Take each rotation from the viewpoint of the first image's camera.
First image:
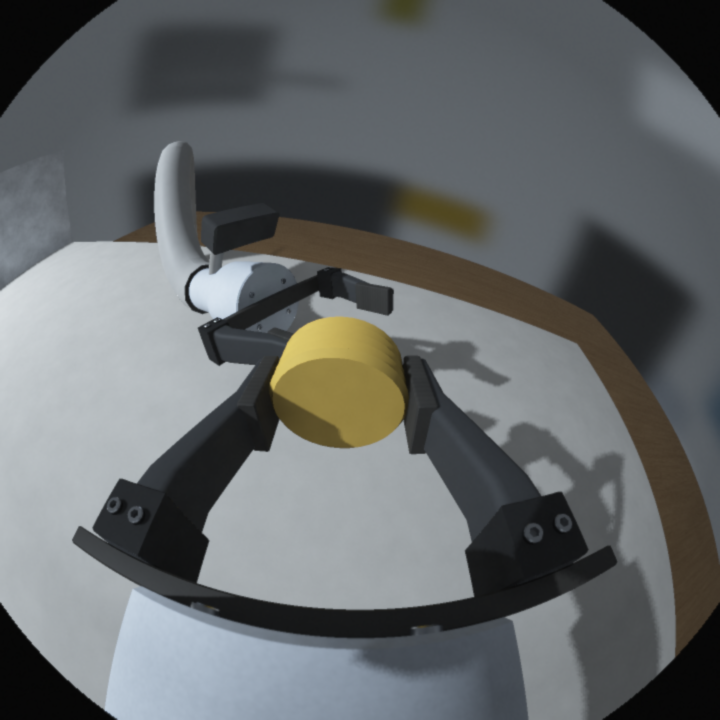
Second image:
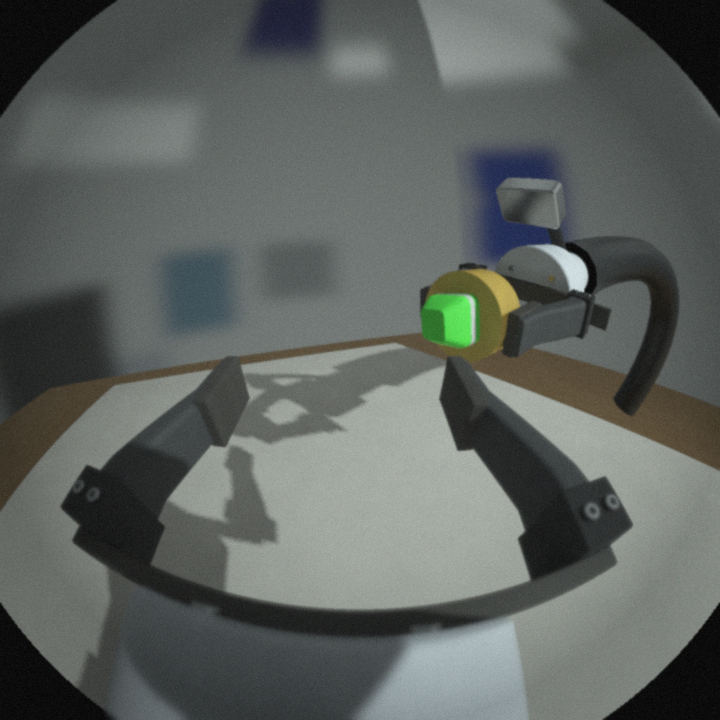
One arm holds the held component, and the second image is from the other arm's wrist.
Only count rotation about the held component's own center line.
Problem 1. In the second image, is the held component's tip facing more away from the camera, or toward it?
toward
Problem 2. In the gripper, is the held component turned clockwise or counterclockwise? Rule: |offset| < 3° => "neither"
clockwise
